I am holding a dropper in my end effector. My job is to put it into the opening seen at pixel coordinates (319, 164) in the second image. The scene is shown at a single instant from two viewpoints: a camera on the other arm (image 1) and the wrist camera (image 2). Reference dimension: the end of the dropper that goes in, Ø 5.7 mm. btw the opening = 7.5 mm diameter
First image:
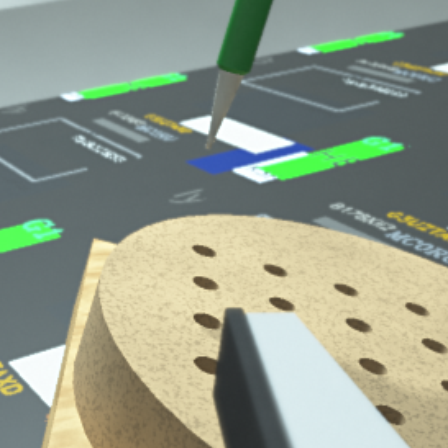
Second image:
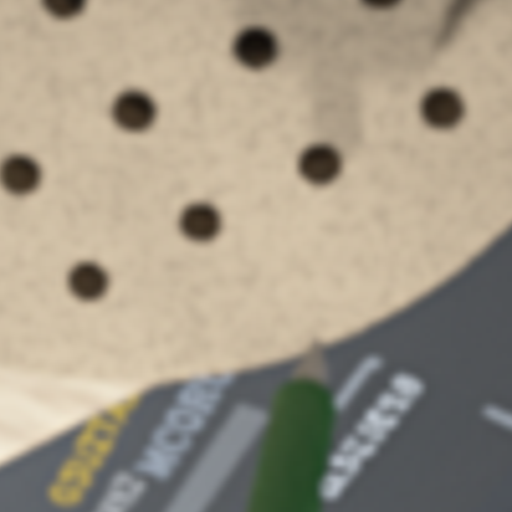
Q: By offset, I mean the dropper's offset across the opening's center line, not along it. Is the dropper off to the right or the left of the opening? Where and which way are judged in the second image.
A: It's off to the left.
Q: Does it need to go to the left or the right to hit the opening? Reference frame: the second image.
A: right
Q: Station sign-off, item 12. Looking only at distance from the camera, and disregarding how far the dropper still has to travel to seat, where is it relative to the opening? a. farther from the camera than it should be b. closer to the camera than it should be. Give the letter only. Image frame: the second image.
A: a
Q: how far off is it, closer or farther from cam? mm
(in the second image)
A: farther, 15.2 mm
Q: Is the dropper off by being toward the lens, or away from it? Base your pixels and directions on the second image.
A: Away from the lens, 15.2 mm.
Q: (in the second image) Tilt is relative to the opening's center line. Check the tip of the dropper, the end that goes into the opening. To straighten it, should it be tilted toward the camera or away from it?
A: Away from it
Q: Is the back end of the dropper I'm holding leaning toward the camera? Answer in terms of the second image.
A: No.
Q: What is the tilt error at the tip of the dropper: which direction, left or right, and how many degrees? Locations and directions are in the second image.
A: Right, 6°
